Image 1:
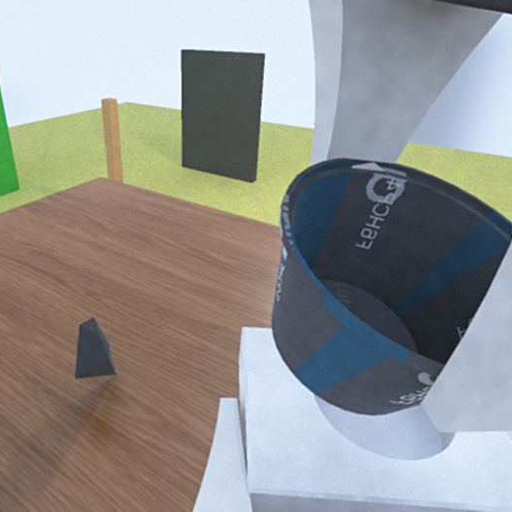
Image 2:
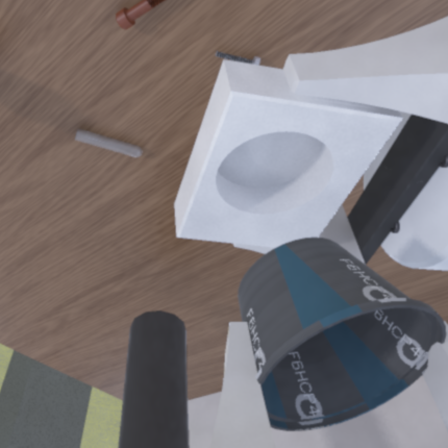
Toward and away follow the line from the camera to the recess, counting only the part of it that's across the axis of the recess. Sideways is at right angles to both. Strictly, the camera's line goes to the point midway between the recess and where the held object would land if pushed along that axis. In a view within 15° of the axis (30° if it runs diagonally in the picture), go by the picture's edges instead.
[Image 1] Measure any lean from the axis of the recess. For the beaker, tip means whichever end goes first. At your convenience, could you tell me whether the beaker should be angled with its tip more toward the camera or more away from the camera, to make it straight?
Toward
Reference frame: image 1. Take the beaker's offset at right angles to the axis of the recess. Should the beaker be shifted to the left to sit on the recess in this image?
No
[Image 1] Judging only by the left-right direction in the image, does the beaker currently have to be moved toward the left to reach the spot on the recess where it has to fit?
No
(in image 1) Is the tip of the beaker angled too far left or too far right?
Too far left
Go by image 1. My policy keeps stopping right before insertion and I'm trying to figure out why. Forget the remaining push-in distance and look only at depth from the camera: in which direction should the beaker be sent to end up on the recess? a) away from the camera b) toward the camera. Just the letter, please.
a
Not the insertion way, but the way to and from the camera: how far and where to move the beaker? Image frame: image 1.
13.7 mm farther from the camera
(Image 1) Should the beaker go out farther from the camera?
Yes
